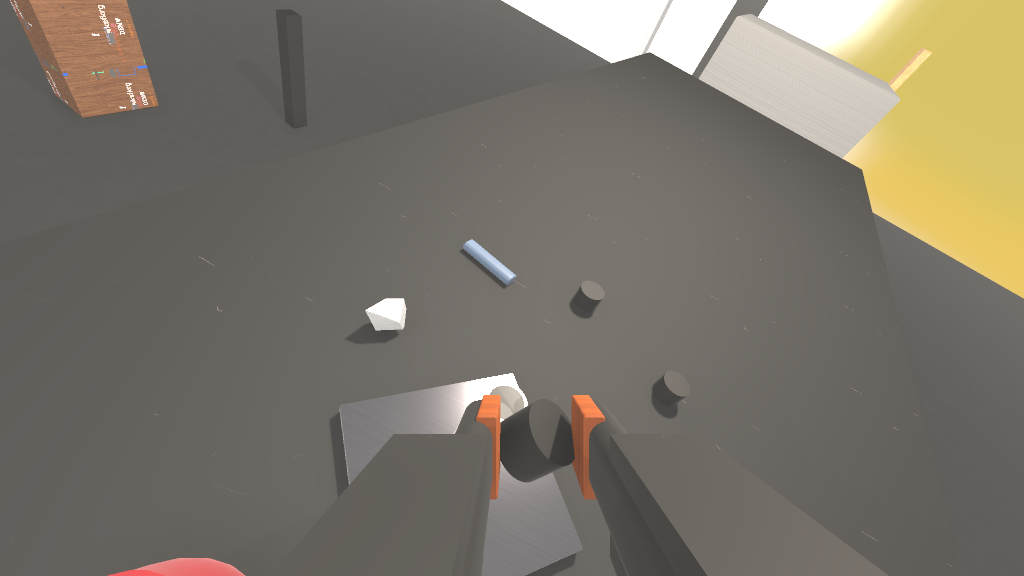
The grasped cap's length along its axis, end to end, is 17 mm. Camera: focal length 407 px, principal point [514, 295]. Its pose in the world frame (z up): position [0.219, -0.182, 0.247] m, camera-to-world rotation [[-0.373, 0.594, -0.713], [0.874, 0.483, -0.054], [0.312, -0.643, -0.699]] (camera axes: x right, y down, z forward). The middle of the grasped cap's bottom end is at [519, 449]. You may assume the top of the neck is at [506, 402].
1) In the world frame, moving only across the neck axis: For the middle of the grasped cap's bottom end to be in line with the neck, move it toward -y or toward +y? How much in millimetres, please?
-y, 11 mm
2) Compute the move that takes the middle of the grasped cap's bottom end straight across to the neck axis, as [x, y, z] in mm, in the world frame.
[-20.8, -10.9, 0.0]
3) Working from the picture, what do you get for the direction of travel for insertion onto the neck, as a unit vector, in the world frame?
[0.00, 0.00, -1.00]
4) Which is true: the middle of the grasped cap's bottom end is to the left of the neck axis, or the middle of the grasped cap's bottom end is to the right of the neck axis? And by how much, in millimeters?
Right, 2 mm
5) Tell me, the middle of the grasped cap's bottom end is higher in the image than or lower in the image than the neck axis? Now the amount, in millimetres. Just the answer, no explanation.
Lower, 23 mm
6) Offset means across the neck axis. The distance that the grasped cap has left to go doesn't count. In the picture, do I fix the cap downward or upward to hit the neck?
Fix it upward in the picture.
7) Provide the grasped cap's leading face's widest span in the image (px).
68 px
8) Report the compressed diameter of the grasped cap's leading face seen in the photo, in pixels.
43 px
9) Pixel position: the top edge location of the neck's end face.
[506, 382]
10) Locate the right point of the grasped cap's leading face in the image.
[542, 458]
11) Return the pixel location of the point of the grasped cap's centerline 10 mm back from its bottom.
[538, 438]
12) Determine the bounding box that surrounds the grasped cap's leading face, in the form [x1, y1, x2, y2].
[494, 418, 542, 482]
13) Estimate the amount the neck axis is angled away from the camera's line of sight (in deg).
32°
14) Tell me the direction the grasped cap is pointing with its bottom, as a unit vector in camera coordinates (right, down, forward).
[-0.67, 0.55, 0.51]
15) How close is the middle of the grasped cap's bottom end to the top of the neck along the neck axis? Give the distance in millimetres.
11 mm
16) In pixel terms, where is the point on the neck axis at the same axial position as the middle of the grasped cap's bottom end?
[514, 389]
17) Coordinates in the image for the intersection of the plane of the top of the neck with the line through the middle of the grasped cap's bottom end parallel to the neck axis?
[510, 459]
